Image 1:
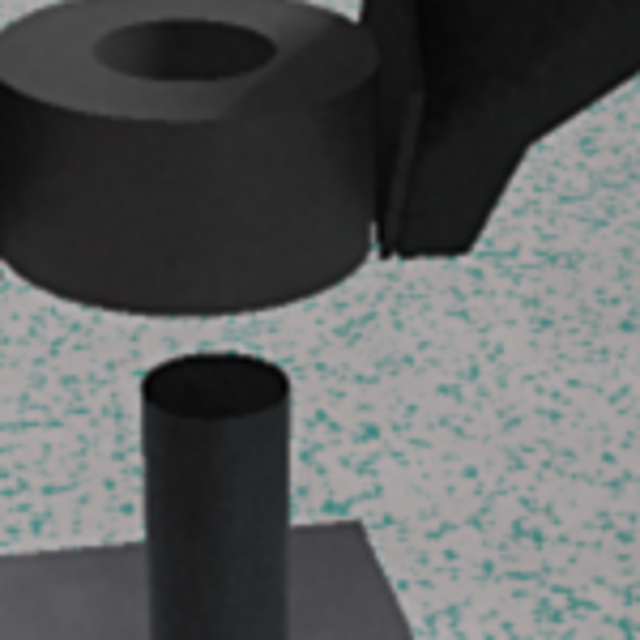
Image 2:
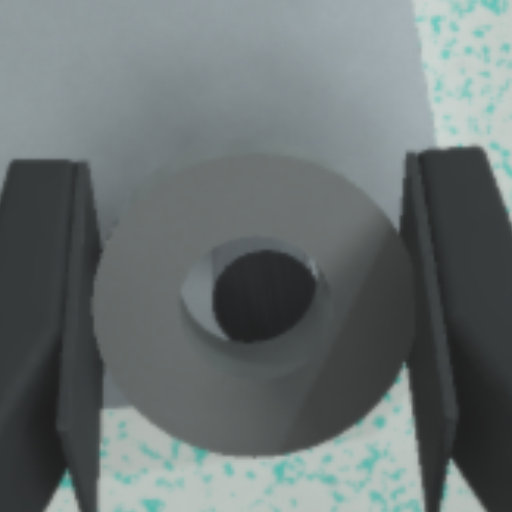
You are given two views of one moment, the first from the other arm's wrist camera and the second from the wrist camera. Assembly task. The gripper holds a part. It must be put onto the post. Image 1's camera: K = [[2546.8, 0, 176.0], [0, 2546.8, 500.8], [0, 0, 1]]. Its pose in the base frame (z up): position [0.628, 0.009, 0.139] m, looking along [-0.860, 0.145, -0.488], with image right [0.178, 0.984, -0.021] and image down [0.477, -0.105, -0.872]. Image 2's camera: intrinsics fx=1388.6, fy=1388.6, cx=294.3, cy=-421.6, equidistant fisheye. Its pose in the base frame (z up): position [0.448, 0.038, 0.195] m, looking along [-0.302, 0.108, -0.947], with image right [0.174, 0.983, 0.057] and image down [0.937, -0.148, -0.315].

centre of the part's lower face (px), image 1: [184, 238]
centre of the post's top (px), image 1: [215, 384]
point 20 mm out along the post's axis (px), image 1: [211, 106]
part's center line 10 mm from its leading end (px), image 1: [184, 98]
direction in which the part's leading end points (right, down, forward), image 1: [0.00, 0.87, 0.49]
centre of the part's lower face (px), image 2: [248, 278]
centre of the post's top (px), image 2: [266, 301]
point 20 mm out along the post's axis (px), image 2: [275, 348]
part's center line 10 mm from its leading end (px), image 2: [253, 300]
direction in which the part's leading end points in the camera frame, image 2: [-0.08, 0.31, 0.95]
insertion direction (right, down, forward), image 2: [-0.06, 0.32, 0.95]
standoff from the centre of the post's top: 9 mm
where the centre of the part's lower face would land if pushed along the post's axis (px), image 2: [246, 261]
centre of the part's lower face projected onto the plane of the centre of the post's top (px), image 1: [186, 359]
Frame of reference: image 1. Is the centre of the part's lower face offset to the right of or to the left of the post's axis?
left
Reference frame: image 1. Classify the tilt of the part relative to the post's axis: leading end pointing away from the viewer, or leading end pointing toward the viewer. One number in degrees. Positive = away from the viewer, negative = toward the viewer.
0
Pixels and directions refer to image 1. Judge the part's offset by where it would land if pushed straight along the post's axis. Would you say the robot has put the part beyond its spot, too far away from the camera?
Yes
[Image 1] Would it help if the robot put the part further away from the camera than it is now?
No
